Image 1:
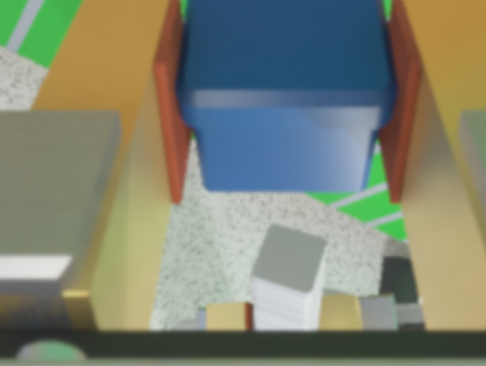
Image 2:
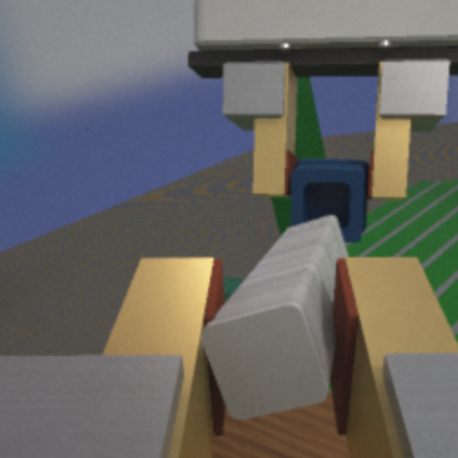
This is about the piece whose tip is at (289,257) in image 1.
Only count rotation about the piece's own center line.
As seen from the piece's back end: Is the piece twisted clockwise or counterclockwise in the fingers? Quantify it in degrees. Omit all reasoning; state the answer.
18° counterclockwise
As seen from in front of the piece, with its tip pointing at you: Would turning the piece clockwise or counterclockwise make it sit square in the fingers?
Counterclockwise
